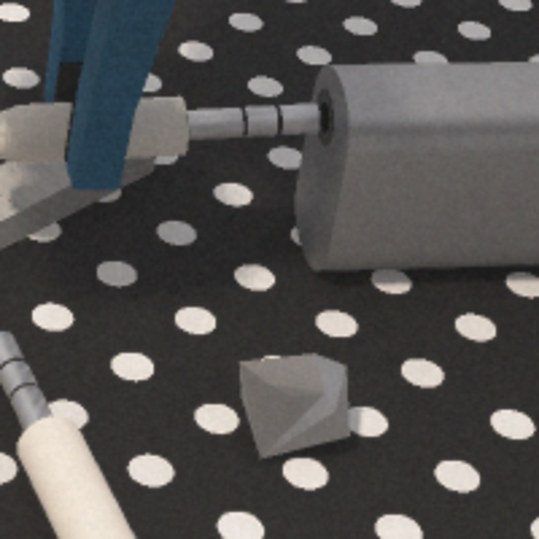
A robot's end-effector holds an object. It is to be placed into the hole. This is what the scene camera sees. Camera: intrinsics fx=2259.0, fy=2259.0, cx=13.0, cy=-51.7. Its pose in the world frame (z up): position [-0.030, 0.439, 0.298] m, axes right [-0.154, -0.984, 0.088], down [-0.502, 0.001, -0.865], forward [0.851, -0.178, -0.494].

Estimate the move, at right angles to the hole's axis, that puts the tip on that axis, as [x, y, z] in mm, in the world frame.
[0.0, 0.0, 0.1]
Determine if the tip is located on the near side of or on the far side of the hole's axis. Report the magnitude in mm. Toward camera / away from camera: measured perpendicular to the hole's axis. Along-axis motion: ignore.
0 mm
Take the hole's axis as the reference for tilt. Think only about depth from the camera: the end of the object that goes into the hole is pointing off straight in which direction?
Toward the camera
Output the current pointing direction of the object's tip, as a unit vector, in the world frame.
[-0.03, -1.00, 0.07]
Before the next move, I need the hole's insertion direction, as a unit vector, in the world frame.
[0.00, -1.00, 0.00]
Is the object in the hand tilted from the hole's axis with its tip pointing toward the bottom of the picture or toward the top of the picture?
up
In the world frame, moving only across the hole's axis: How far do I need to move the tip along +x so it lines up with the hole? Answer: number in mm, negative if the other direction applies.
0
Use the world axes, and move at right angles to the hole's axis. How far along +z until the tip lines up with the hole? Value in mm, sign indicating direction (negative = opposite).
0
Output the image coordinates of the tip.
(320, 117)
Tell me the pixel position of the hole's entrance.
(324, 117)
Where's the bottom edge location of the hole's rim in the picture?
(325, 133)
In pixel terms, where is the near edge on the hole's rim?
(329, 117)
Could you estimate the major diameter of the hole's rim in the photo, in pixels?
31
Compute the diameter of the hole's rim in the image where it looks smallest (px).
10
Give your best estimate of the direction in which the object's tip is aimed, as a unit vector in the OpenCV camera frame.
[0.99, -0.05, 0.12]
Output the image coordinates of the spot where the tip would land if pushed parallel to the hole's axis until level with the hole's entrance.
(324, 117)
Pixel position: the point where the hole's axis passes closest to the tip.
(320, 117)
